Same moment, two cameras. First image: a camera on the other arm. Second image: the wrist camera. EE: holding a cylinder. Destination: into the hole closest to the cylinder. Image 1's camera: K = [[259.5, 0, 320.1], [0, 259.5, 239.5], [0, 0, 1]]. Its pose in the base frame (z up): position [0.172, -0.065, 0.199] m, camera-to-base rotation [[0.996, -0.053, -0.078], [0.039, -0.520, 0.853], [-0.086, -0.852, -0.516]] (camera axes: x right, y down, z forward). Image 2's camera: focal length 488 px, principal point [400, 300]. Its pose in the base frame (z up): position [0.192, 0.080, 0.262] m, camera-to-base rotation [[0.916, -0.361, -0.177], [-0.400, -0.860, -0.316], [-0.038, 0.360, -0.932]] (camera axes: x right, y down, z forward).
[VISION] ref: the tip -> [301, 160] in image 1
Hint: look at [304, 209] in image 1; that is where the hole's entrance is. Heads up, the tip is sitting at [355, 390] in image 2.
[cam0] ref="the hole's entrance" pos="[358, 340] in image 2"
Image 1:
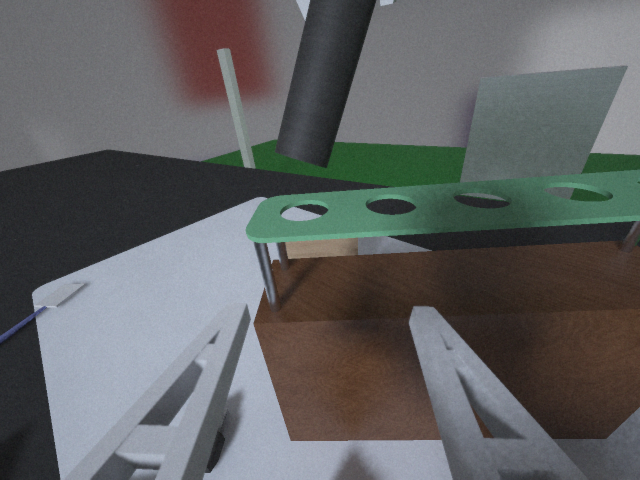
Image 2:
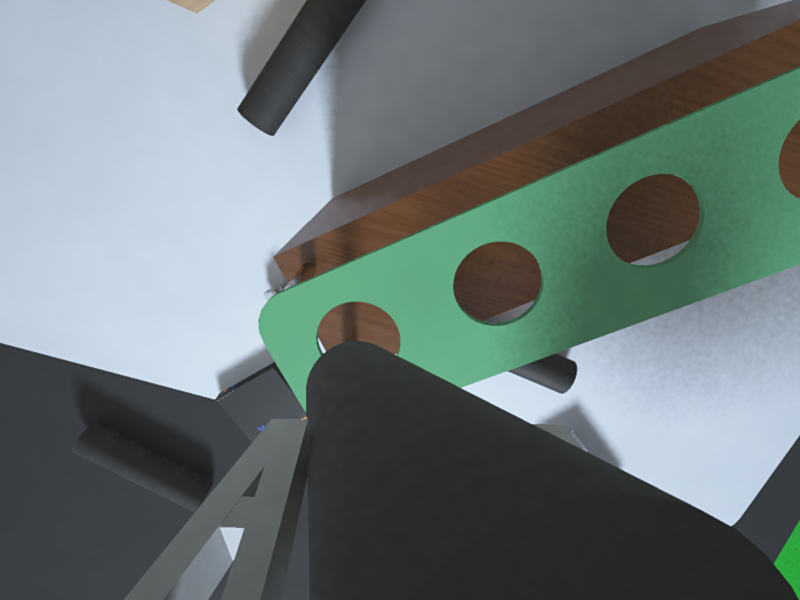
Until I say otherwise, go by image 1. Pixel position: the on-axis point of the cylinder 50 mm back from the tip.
[341, 7]

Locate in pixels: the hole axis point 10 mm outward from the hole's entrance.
[301, 187]

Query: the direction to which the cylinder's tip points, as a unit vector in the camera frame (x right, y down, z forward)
[-0.29, 0.92, 0.28]

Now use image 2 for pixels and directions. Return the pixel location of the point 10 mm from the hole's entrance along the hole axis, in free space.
[353, 359]

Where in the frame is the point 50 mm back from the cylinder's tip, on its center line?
[404, 466]

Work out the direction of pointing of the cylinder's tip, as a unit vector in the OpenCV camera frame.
[-0.19, 0.02, 0.98]

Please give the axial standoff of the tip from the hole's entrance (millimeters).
21.4 mm

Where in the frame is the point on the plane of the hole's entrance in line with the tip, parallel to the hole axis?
[366, 344]

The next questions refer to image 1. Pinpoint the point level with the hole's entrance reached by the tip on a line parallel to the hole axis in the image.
[307, 211]

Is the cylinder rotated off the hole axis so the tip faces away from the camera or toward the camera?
Toward

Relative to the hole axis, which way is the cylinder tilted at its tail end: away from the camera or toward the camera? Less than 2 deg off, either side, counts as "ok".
Away

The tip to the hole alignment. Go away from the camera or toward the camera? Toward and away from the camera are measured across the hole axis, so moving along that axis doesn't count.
Away

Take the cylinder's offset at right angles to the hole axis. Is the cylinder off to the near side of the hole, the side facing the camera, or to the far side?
near

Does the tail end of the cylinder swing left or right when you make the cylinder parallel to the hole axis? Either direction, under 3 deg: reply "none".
Left

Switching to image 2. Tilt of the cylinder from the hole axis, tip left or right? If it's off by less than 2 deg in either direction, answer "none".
Left
